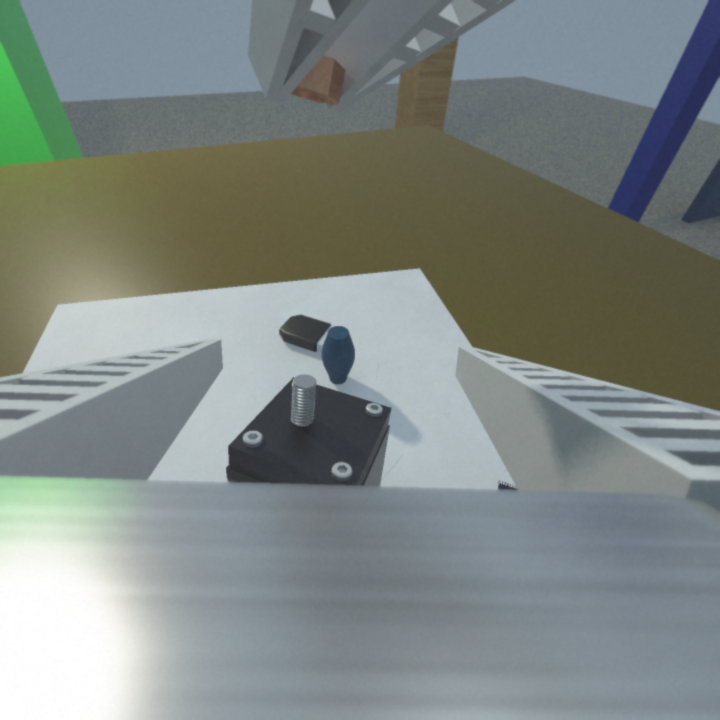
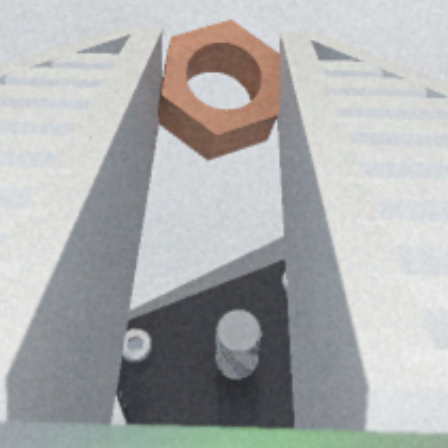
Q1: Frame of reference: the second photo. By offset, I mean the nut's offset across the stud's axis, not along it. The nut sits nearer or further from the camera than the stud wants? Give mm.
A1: Further, 1 mm.
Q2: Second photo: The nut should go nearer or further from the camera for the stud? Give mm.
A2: Nearer, 1 mm.
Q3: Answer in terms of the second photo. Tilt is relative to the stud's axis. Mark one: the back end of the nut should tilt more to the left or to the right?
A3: left
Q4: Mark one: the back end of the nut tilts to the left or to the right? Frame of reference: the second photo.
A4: right
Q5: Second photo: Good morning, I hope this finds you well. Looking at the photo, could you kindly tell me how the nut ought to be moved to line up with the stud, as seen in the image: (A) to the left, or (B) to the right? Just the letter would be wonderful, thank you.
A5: B
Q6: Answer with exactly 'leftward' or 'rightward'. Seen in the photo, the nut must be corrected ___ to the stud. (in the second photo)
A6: rightward
